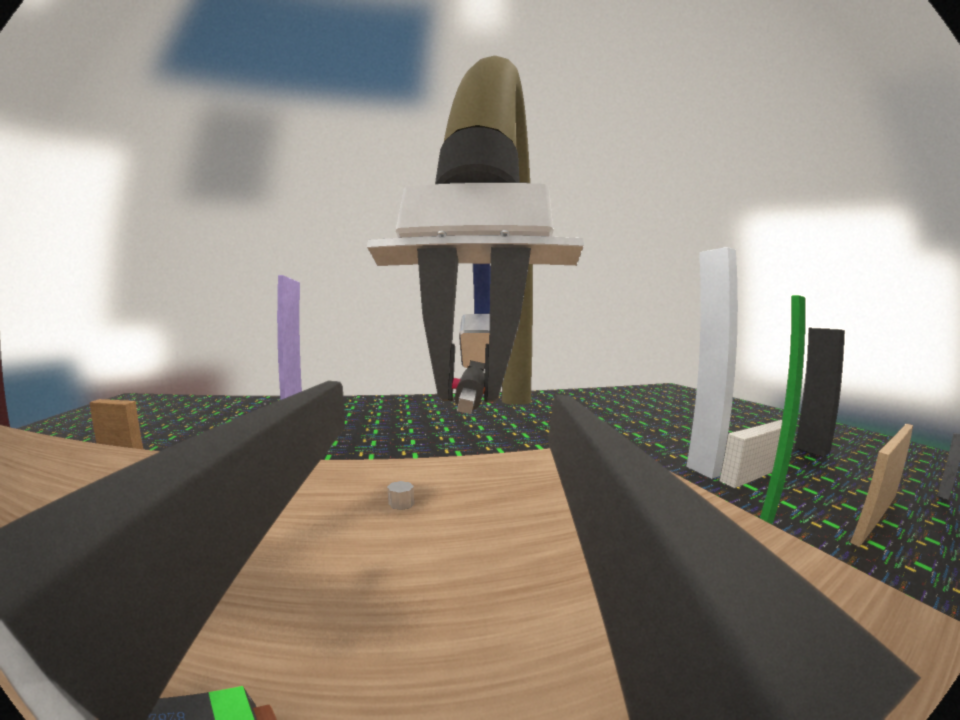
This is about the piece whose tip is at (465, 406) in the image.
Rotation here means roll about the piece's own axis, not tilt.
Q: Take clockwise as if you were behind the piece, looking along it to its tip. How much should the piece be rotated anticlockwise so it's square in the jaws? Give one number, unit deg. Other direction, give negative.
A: -11.3

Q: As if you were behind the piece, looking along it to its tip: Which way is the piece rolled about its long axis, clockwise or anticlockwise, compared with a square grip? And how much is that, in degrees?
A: Anticlockwise, 11.3°

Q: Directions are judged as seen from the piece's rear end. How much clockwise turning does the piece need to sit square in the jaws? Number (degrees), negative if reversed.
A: 11.3
